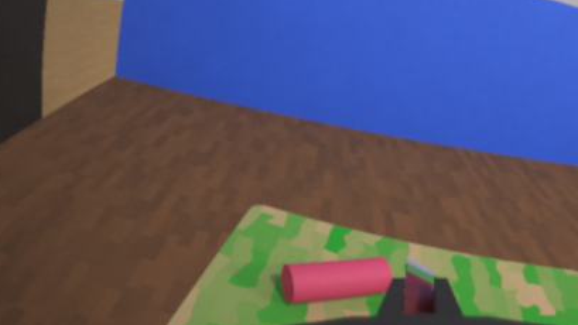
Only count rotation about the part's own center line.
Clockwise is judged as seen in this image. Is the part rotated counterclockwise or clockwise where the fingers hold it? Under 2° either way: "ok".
clockwise

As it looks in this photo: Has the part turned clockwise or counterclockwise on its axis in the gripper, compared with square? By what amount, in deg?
31° clockwise

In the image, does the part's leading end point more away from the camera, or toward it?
away

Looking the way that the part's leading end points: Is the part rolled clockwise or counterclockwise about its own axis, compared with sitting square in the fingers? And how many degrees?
31° clockwise
